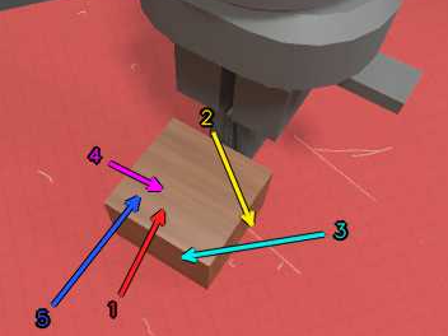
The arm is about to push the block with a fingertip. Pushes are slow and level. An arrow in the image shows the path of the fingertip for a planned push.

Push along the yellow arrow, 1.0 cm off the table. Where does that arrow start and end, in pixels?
From (213, 133) to (251, 223)

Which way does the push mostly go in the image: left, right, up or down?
down

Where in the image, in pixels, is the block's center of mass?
(190, 204)

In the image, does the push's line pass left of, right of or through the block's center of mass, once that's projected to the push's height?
Right of it

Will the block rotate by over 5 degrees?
Yes
